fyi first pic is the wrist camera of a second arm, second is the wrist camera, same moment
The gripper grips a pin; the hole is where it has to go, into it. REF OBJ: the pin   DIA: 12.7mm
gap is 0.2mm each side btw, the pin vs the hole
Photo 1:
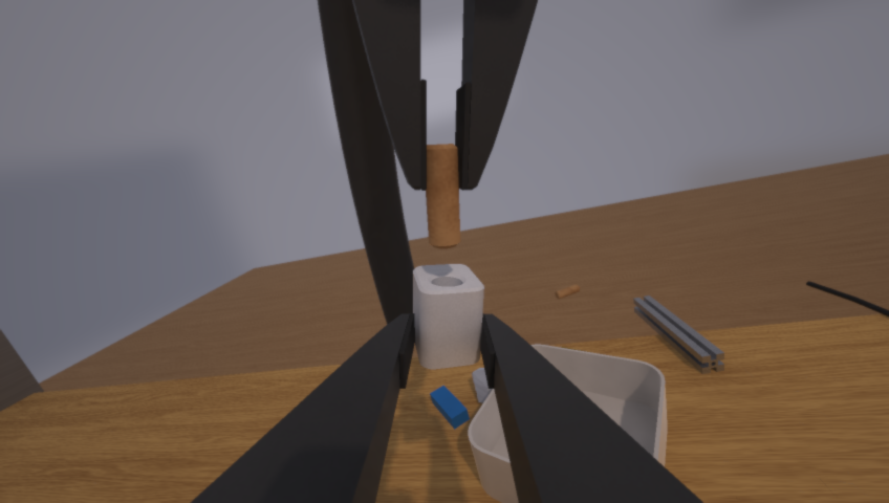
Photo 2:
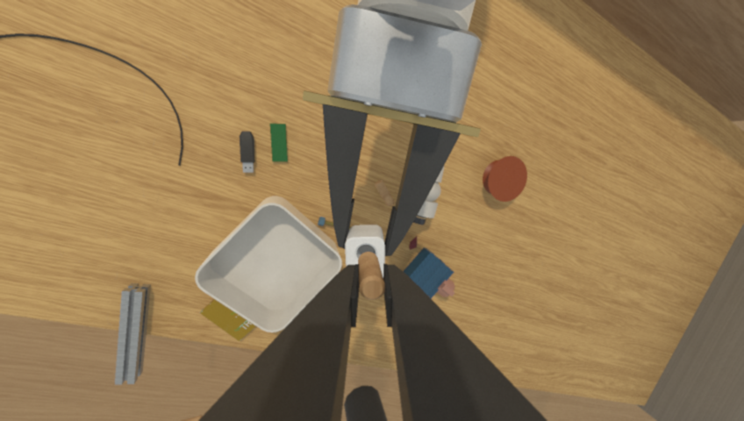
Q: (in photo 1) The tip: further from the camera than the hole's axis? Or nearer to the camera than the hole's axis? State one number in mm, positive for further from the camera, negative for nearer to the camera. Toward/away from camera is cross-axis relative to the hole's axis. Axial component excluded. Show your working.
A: Photo 1: tip at [444, 245], hole at [447, 279]
Photo 2: tip at [368, 260], hole at [366, 254]
Let g be the gap along the axis, d the offset away from photo 1's camera, and s the offset to the right in photo 1
s ≈ -1.2 mm
In photo 1 it looks 13.5 mm out along the axis: 0.93 g + 0.37 d = 13.5
In photo 2 it looks 3.8 mm out along the axis: 0.34 g + 0.93 d - 0.14 s = 3.8
Solving: g = 15.2 mm, d = -1.6 mm
Final answer: -1.6
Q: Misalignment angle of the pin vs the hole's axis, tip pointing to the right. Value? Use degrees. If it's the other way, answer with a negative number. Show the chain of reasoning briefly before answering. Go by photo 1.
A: Tip at [444, 245]
30 mm back along its center line: [441, 167]
If it were straight, that would be at [446, 167]
The difference has a component of 5.2 px to the left
At about 2.69 px/mm, that's 5.2 / 2.69 = 1.9 mm
Its back end leans asin(1.9 / 30) = 4° that way, so its tip points to the right
Final answer: 4
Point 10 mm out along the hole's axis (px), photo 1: [447, 256]
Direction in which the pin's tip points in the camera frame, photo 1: [0.04, 0.95, 0.30]
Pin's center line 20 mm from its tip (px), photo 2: [370, 274]
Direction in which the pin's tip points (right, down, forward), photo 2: [-0.08, -0.17, 0.98]
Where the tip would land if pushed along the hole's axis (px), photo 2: [368, 252]
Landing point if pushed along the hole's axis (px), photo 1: [444, 280]
